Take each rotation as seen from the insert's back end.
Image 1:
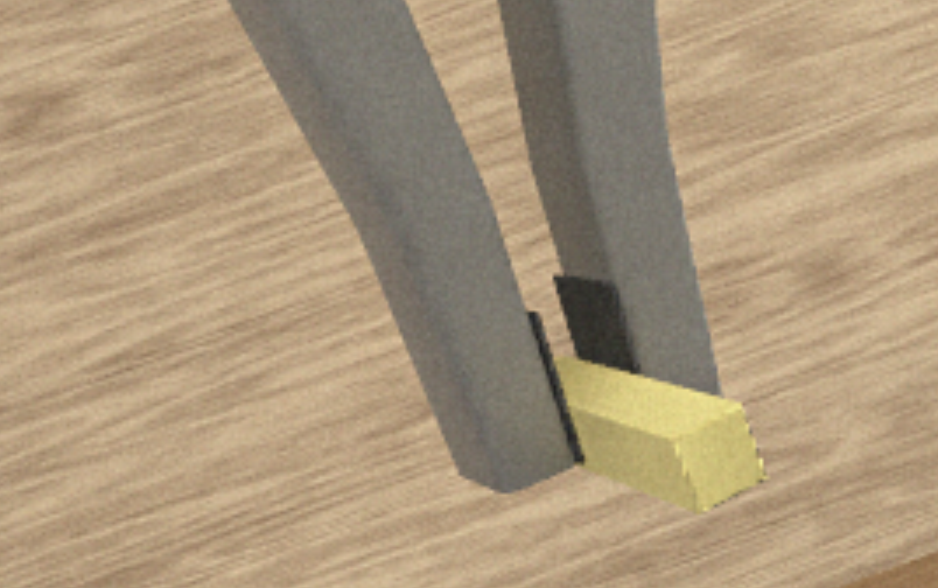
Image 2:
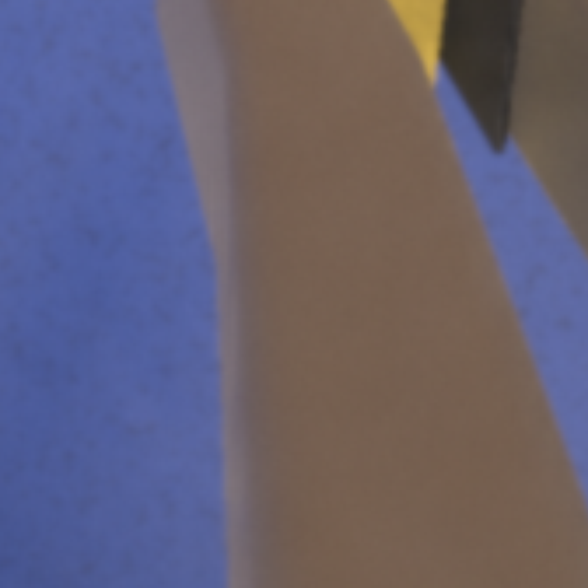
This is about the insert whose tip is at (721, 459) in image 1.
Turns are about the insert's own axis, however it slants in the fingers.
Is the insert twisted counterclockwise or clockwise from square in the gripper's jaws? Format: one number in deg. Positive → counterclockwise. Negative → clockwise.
-5.1
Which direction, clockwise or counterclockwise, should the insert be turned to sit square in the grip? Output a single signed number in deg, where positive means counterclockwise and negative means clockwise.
5.1
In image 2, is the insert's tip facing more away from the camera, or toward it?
Away
